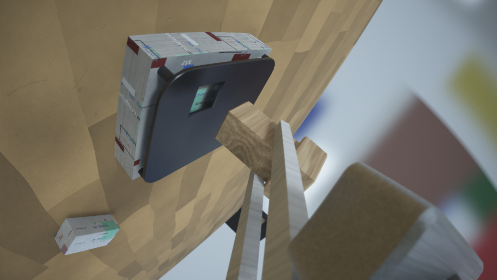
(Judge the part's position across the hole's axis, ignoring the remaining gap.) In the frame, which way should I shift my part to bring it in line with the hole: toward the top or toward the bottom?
bottom

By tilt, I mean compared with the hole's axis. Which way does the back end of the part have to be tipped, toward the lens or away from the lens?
Toward the lens
